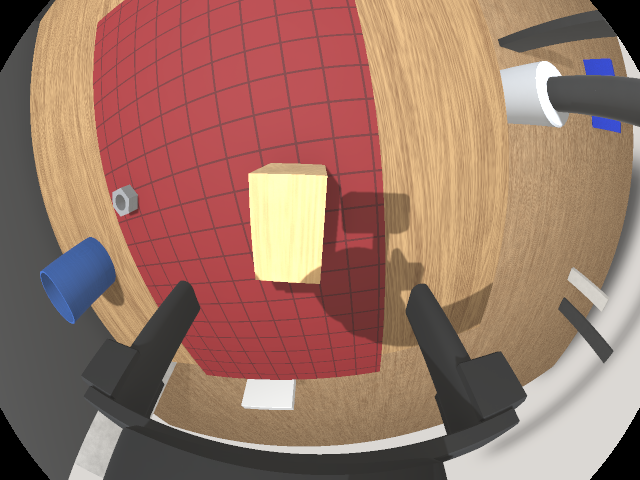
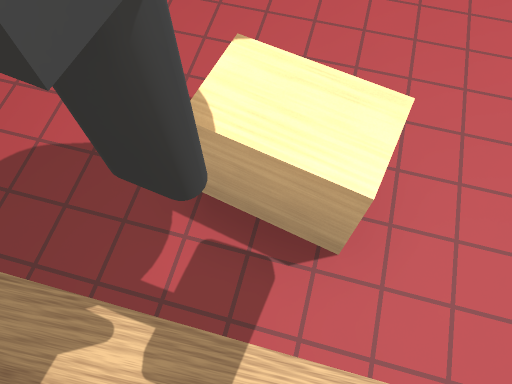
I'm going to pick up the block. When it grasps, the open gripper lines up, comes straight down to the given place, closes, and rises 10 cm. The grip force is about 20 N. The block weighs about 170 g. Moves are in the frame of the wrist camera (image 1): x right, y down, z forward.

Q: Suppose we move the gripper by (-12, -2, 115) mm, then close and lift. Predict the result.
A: The fingers miss it, and close on air.

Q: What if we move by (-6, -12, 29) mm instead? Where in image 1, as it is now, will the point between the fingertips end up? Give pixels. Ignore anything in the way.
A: (292, 270)

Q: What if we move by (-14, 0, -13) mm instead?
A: (261, 311)

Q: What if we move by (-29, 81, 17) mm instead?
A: (261, 405)

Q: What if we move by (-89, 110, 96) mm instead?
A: (226, 371)

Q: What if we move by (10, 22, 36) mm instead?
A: (319, 321)

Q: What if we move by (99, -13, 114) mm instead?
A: (407, 256)

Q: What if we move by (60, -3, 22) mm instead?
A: (404, 285)

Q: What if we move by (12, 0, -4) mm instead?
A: (323, 306)
